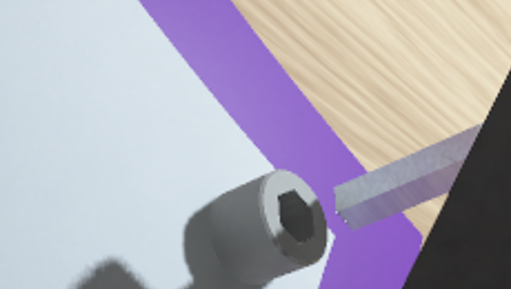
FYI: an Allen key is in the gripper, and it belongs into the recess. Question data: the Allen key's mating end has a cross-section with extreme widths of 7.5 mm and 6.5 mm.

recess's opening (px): (296,216)
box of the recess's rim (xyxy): [278, 189, 314, 243]
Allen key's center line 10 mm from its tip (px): (405,183)
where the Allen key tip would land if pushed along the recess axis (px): (341,210)
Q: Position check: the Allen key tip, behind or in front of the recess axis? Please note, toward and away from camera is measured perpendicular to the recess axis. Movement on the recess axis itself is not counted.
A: behind
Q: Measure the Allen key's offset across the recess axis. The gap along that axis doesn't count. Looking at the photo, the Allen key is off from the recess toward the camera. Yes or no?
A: No
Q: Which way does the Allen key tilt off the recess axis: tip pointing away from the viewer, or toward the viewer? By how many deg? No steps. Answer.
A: 0 degrees
